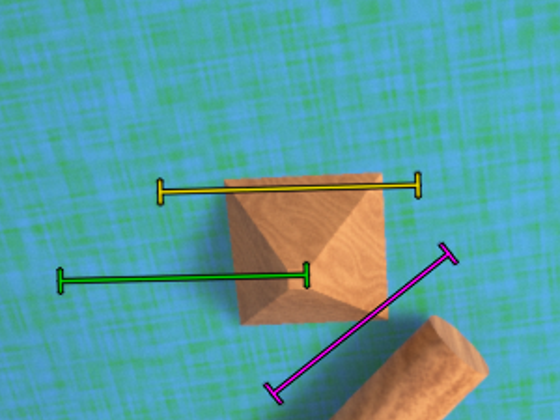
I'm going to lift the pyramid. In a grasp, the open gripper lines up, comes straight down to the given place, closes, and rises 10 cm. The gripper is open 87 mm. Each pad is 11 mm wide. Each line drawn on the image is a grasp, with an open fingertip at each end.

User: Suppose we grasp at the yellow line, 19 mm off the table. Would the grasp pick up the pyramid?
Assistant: No.
